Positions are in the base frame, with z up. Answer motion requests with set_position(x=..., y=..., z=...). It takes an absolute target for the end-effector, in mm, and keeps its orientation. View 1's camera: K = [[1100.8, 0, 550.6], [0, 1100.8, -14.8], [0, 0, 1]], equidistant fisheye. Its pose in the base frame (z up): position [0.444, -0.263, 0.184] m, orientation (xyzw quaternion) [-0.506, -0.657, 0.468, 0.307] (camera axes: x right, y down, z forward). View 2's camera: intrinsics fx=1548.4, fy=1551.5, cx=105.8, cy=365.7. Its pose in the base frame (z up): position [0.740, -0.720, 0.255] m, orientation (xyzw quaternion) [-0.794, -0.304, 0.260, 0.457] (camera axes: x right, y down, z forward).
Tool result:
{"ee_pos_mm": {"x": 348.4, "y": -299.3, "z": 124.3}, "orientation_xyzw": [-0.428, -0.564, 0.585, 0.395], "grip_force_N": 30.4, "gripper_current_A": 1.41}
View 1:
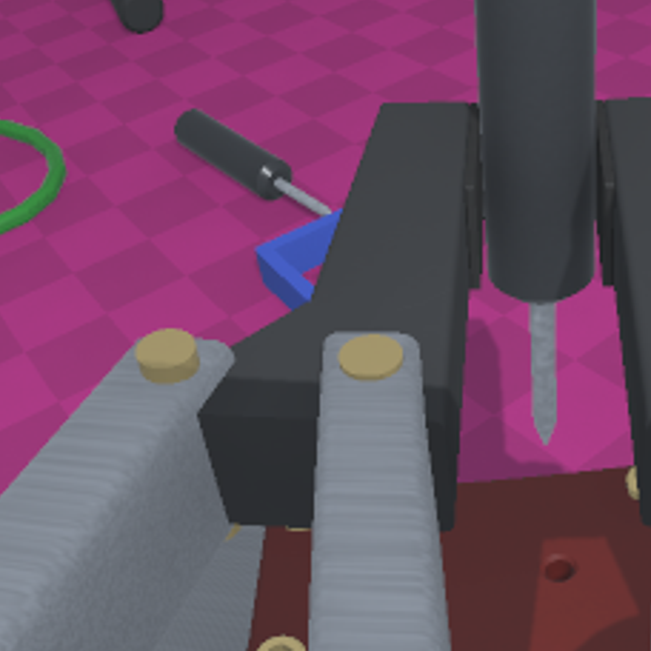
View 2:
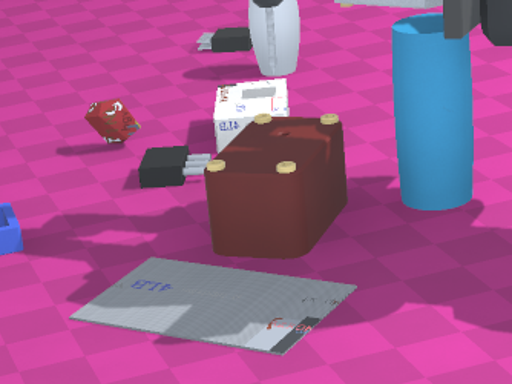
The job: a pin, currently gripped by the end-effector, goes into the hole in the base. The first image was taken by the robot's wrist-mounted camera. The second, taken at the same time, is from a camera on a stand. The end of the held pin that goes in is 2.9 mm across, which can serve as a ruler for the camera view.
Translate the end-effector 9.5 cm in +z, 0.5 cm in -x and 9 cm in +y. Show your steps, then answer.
Now at {"x": 348.4, "y": -299.3, "z": 124.3}
Move by {"x": -5.0, "y": 90.0, "z": 95.0}
x: 348.4 - 5.0 = 343.4
y: -299.3 + 90.0 = -209.3
z: 124.3 + 95.0 = 219.3
Answer: set_position(x=343.4, y=-209.3, z=219.3)
